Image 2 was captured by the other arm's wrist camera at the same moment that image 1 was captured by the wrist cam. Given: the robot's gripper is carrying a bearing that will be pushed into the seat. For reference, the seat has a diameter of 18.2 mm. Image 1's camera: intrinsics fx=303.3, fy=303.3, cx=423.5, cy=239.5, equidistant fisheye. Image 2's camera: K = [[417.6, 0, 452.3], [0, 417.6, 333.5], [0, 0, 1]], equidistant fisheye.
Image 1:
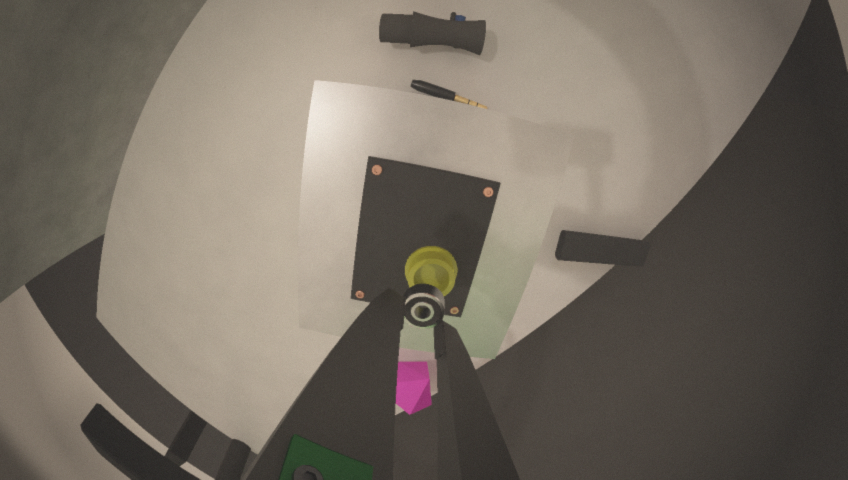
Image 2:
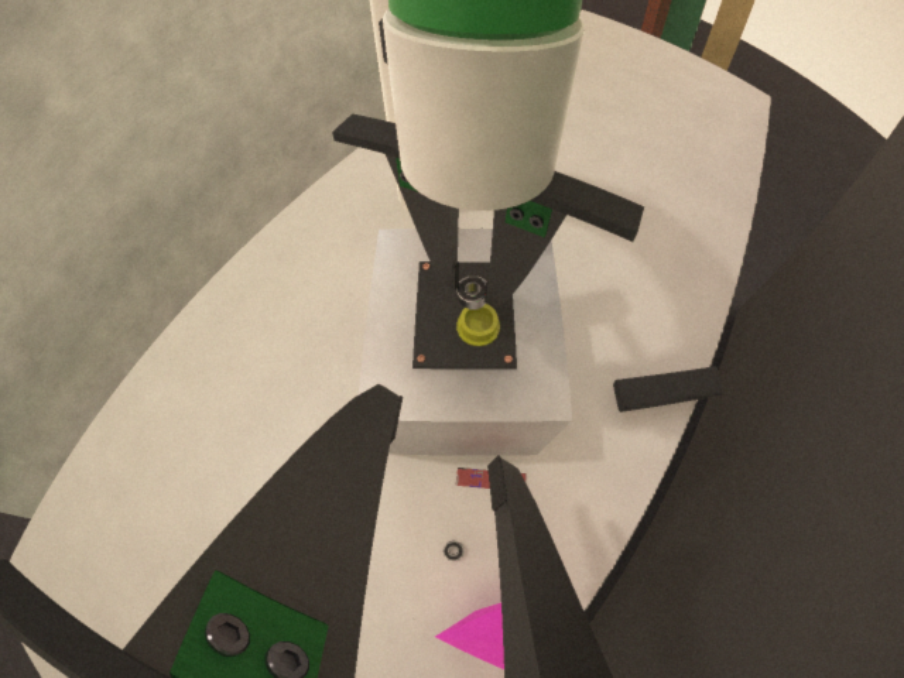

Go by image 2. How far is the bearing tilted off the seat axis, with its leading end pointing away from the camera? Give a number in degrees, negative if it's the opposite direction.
-0.7
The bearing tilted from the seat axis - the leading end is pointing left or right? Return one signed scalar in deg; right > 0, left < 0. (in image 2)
+3.3
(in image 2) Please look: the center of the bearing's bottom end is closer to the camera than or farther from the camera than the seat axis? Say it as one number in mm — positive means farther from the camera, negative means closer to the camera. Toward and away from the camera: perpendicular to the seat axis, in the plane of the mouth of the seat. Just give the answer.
+1.7
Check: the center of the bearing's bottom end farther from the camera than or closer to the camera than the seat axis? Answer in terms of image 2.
farther
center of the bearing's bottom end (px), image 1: [423, 301]
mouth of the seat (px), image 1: [431, 279]
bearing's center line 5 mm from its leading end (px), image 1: [422, 308]
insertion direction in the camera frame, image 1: [0.00, -0.38, 0.92]
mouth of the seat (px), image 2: [479, 318]
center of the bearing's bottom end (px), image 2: [473, 296]
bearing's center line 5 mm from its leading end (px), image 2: [472, 291]
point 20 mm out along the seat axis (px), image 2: [480, 302]
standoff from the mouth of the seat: 23.7 mm
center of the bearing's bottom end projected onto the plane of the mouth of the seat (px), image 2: [471, 315]
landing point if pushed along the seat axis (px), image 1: [423, 274]
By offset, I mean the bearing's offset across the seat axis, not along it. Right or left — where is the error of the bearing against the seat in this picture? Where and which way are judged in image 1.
Left
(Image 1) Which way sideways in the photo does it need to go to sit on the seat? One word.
right
